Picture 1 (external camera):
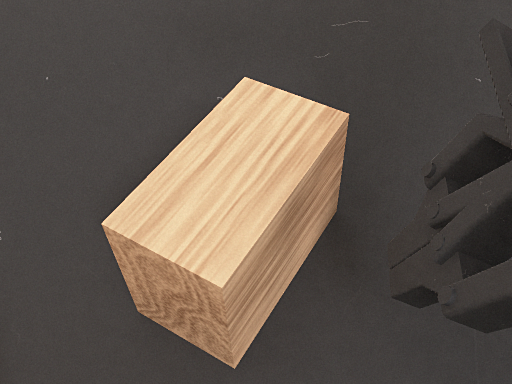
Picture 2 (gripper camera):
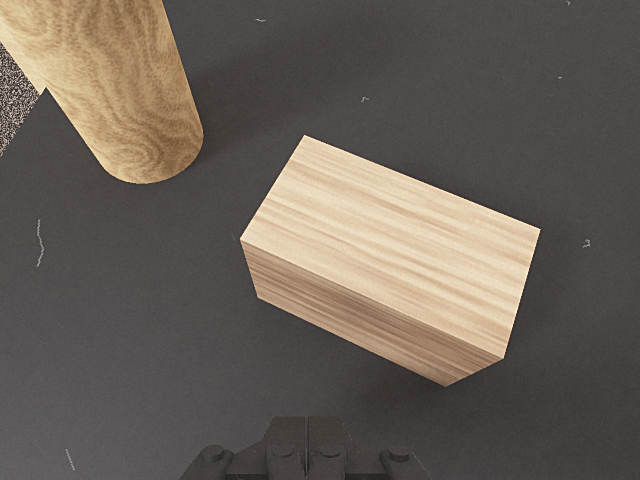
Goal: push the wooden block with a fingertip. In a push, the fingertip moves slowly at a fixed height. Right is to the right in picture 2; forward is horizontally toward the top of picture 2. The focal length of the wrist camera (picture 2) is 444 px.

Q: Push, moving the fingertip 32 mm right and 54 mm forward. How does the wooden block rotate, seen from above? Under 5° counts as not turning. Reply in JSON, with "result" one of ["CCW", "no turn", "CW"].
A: {"result": "CCW"}

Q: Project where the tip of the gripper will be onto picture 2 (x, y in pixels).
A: (409, 254)

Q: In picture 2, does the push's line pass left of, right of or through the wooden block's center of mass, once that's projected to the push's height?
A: Right of it
